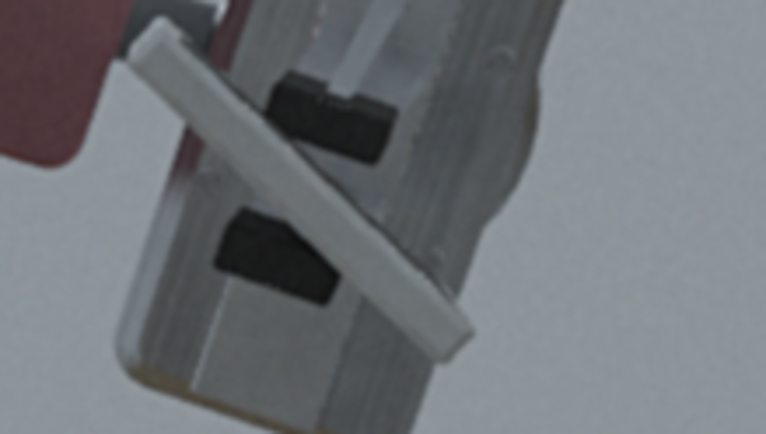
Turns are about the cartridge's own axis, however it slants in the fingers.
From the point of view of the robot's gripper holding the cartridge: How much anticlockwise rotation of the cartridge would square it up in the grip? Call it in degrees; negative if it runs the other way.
-24.9

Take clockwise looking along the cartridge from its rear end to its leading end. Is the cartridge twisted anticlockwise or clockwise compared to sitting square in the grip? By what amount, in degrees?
24.9° anticlockwise

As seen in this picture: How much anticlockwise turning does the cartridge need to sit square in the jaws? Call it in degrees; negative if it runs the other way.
24.9

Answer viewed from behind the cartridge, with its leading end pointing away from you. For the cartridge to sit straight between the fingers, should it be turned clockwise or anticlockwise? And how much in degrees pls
24.9° clockwise
